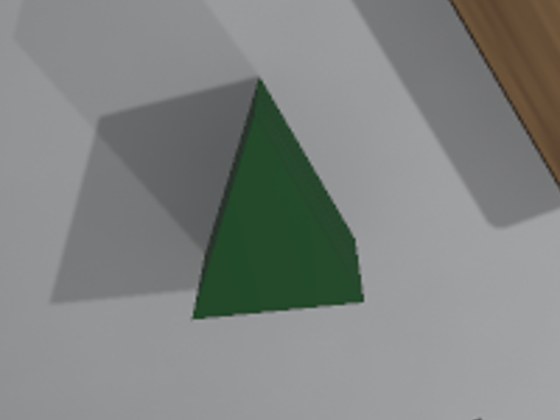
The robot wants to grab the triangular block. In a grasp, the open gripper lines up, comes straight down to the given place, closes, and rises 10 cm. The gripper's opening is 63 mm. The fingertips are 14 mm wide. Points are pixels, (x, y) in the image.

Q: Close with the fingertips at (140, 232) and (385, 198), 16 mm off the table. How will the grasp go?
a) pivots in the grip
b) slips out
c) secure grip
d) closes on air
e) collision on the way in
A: c
